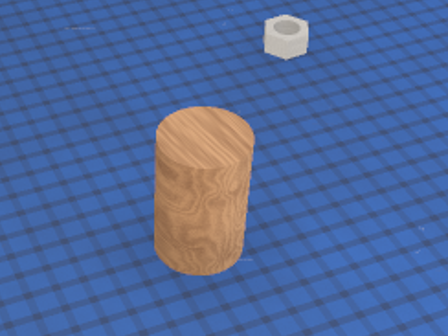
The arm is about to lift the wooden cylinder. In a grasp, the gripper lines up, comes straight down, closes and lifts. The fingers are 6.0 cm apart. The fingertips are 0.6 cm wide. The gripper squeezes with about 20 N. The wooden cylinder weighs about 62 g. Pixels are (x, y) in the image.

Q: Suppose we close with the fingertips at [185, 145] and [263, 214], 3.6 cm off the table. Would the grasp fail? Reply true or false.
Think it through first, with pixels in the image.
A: Way in: clear.
The fingers overlap it by 3.2 cm from their tips.
Width at the pads: 4.2 cm
Once gripped, the pads press on it about 5° from head-on.
Weight: about 62 g
Center of mass: [201, 192], 1.3 cm horizontally from the middle of where it's gripped
The pads can hold that.
Answer: false
